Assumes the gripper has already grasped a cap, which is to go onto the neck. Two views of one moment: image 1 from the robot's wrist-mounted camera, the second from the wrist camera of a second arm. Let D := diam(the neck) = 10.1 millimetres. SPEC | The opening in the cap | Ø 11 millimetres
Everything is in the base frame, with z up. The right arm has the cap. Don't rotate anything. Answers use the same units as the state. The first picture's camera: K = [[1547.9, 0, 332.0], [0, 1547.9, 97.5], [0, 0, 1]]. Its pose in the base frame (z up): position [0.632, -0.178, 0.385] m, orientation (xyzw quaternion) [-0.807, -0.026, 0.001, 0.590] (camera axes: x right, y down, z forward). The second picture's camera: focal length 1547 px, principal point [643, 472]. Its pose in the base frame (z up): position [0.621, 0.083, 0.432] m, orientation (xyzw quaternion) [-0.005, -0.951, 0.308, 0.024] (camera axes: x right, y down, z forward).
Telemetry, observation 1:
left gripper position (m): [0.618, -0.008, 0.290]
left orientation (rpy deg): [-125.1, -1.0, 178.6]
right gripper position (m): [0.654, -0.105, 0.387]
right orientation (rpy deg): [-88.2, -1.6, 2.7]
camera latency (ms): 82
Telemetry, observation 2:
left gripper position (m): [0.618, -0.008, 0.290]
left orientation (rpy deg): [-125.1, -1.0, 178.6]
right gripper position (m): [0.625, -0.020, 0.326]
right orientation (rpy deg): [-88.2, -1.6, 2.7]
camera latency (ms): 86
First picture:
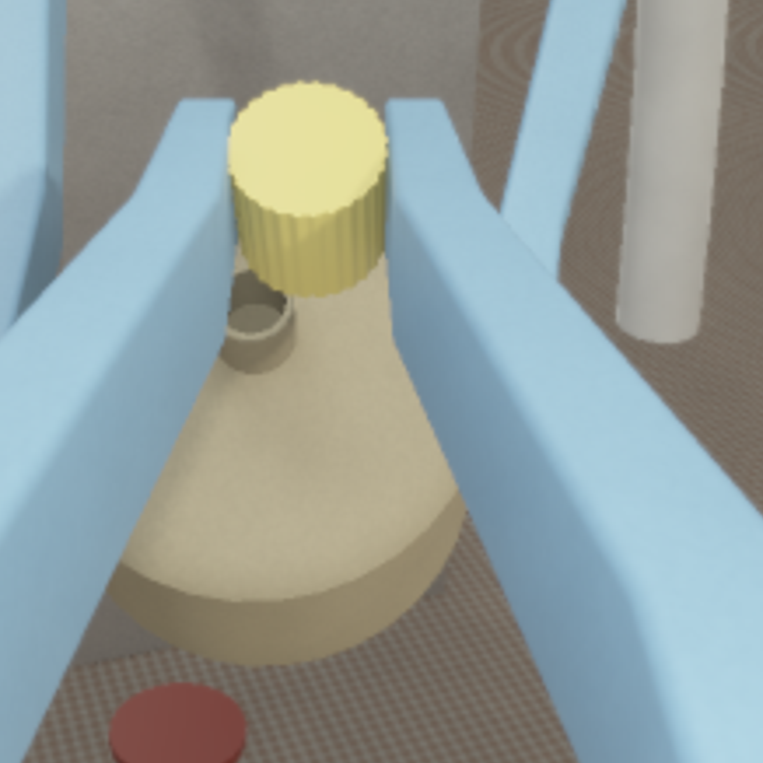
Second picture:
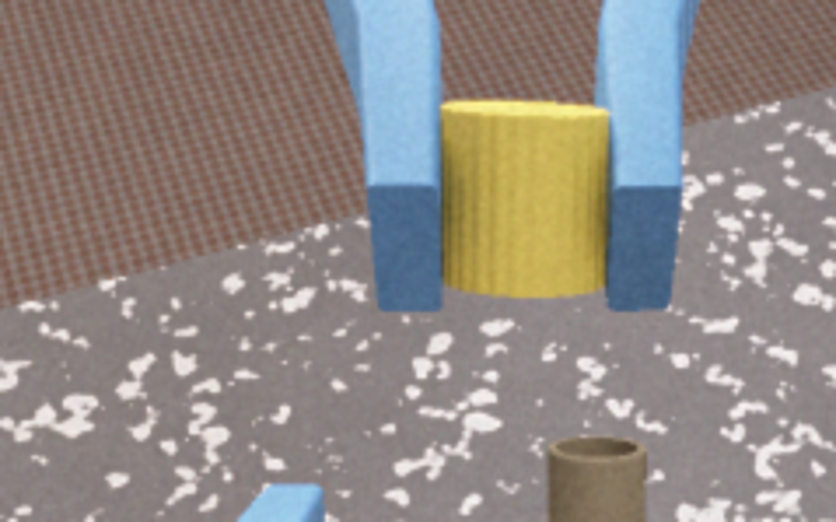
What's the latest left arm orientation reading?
[-125.1, -1.0, 178.6]
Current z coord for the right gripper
0.326
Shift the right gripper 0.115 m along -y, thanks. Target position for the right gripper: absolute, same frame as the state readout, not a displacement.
[0.625, -0.135, 0.326]
